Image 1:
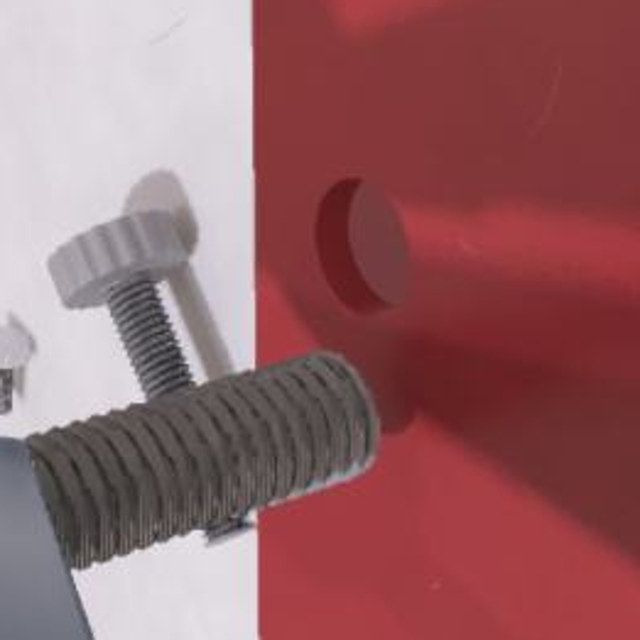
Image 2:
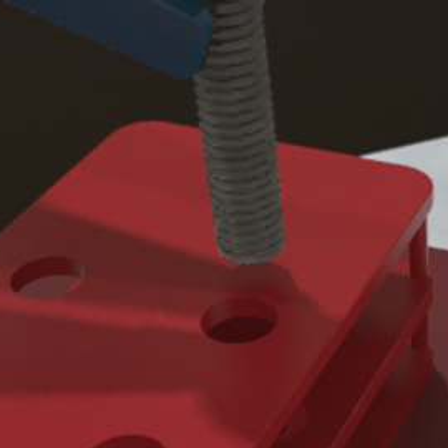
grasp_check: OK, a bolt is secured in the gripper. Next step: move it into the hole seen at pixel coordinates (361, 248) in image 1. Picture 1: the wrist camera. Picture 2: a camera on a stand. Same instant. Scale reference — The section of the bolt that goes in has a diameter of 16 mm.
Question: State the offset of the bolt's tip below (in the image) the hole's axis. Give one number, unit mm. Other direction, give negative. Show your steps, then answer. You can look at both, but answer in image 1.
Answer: Tip at x=339, y=412, hole at x=361, y=248
Gap along the axis ≈ 7.2 mm
Pushed straight in, it lands at x=385, y=397
Its miss has a component of 149.4 px down in the image
Scale that way ≈ 8.34 px/mm
Offset = 149.4 / 8.34 = 17.9 mm
Answer: 17.9

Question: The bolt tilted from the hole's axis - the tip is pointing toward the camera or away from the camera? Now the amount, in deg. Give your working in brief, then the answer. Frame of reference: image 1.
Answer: If it were straight, the bolt would be seen about 54° from end-on
It's seen about 54° from end-on
Its back end leans 54 - 54 = 0°
Answer: 0 degrees

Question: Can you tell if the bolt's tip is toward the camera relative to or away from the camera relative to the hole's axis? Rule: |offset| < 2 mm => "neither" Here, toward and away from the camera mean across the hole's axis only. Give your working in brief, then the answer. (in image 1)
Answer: Image 1: tip at x=339, y=412, hole at x=361, y=248
Image 2: tip at x=251, y=246, hole at x=238, y=320
Let g be the gap along the axis, d the offset away from image 1's camera, and s the offset downward in image 1
s ≈ 17.9 mm
In image 1 it looks 7.4 mm out along the axis: 0.78 g + 0.62 d - 0.04 s = 7.4
In image 2 it looks 5.1 mm across the axis (right is positive): 1.0 d + 0.06 s = 5.1
Solving: g = 7.2 mm, d = 4.0 mm
Answer: Away

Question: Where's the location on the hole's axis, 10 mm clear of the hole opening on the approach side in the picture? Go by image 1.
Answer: x=294, y=266

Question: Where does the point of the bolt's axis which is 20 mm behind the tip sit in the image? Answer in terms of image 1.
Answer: x=200, y=456

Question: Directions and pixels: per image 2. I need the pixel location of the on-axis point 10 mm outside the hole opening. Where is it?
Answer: x=234, y=282

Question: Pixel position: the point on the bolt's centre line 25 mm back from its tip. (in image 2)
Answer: x=239, y=148

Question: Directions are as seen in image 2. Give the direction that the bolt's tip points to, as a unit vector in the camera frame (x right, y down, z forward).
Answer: [0.02, 0.73, 0.68]

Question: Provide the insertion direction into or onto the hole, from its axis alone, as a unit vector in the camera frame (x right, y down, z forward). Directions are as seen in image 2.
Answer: [0.02, 0.74, 0.68]

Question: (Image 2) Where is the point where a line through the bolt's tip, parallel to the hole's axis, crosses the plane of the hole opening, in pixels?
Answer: x=254, y=272
